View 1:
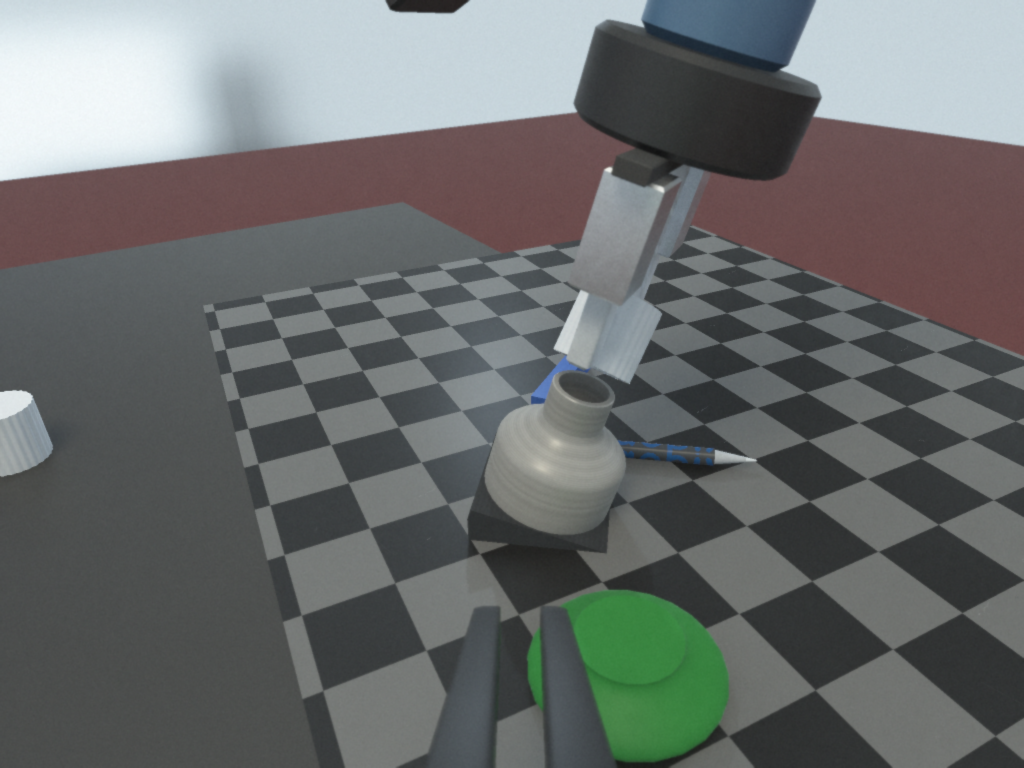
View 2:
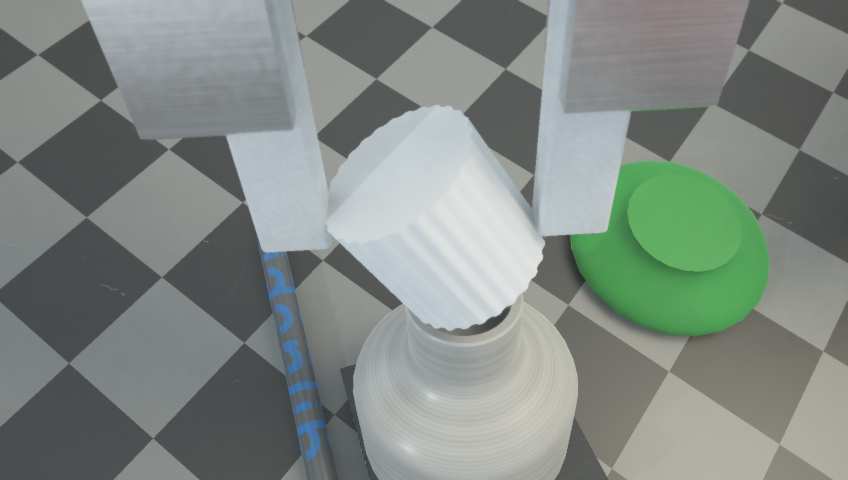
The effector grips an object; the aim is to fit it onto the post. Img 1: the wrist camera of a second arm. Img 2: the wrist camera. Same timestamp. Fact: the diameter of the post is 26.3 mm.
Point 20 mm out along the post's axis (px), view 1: (599, 345)
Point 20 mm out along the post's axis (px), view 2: (463, 232)
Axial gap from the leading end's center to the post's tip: 11.0 mm
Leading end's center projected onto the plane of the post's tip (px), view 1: (582, 389)
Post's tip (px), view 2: (463, 296)

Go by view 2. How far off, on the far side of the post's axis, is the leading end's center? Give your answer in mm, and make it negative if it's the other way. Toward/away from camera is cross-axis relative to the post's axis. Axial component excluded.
0.2

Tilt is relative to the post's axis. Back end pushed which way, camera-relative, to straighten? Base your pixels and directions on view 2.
Away from the camera.

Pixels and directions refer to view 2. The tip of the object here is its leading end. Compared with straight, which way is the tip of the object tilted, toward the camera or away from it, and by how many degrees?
Away from the camera, 2.8°

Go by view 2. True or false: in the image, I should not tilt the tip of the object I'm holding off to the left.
False

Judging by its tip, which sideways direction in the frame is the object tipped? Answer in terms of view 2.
Right
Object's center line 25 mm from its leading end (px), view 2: (408, 186)
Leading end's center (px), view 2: (472, 262)
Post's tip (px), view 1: (584, 387)
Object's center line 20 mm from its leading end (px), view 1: (612, 320)
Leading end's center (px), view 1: (591, 366)
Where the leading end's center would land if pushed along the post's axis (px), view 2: (472, 295)
